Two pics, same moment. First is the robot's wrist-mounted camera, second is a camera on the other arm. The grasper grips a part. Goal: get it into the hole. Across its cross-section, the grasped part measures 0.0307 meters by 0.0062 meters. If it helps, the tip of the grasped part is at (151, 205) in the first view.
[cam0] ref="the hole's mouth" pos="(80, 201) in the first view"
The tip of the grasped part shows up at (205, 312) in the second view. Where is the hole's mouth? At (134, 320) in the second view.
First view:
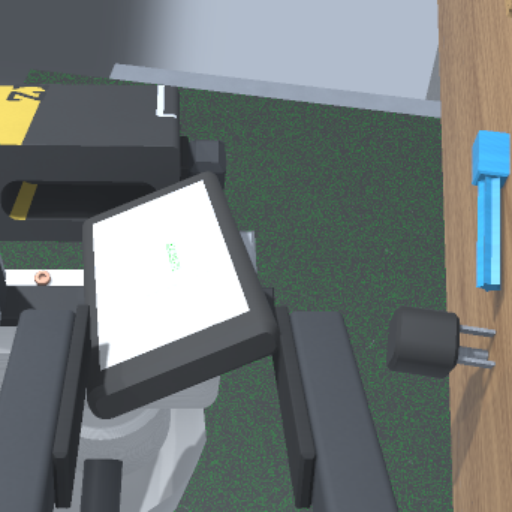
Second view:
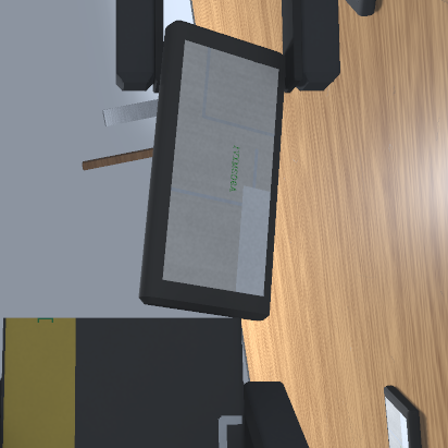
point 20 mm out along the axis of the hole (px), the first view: (70, 243)
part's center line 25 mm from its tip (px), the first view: (162, 259)
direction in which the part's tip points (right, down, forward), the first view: [-0.13, -0.34, 0.93]
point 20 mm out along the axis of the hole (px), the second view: (133, 227)
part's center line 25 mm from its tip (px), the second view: (214, 199)
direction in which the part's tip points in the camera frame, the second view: [-0.11, 0.98, -0.17]
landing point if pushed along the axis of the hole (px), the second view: (205, 320)
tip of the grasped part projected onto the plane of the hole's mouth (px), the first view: (151, 202)

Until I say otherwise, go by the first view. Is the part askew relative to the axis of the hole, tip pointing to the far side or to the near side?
far side

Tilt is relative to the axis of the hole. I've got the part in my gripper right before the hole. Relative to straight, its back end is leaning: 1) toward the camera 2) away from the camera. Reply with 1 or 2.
1

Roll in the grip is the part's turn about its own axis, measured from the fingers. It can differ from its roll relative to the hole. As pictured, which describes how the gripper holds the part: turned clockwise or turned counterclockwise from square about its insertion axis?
It's held turned counterclockwise from square.

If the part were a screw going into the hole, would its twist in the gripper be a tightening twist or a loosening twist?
It would be a loosening twist of 22.0 degrees.

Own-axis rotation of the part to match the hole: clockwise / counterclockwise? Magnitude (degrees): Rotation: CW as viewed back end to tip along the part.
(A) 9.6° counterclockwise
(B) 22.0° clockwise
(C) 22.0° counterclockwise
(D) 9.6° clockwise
B

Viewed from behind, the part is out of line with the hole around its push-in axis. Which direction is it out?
Counterclockwise

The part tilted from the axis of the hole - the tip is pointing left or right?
left

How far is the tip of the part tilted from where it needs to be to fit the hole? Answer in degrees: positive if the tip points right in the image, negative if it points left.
-5.8°
